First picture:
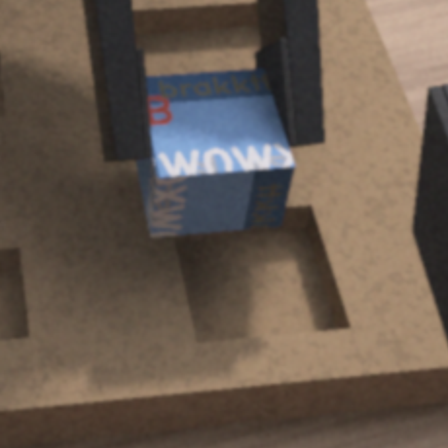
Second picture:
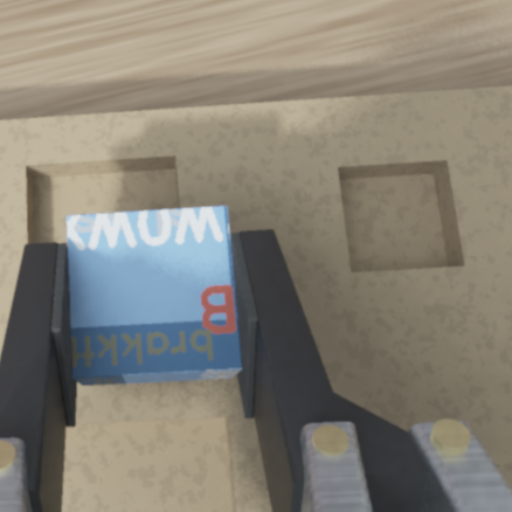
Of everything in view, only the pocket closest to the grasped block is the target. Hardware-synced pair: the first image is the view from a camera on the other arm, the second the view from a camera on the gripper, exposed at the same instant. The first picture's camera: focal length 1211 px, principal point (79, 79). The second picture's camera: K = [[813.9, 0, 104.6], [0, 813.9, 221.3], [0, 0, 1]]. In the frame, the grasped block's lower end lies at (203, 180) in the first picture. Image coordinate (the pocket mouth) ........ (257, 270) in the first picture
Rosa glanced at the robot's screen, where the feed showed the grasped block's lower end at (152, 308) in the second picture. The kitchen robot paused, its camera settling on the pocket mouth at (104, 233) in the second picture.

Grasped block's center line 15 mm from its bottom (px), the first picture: (210, 137)
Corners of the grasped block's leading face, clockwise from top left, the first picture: (130, 137), (252, 128), (281, 226), (150, 237)
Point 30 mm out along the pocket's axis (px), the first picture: (275, 185)
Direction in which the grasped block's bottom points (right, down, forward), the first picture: [-0.02, 0.70, 0.72]
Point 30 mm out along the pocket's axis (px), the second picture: (93, 192)
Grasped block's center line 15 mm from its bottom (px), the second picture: (151, 295)
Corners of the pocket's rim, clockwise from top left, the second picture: (25, 165), (176, 155), (187, 305), (28, 314)
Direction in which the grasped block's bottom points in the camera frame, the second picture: [0.06, 0.26, 0.96]
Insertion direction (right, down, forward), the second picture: [0.06, 0.26, 0.96]
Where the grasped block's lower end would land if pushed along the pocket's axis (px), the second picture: (152, 315)
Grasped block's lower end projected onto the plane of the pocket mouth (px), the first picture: (199, 207)

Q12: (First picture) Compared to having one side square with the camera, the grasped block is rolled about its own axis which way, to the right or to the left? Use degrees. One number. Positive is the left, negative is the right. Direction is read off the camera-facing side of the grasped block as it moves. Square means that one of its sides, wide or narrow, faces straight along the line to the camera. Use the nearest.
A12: -18

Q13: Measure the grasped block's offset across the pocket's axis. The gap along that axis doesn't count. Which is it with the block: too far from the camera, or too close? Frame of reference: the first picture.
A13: Too far from the camera, 14.4 mm.

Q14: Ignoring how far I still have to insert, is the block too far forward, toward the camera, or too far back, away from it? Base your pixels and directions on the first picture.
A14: It's too far back.

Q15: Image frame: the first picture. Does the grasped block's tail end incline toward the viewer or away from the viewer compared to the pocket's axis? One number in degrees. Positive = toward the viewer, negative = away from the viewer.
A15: 0

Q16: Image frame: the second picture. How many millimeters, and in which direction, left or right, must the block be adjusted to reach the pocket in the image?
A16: 10.3 mm, left

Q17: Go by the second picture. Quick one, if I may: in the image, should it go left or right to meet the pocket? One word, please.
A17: left
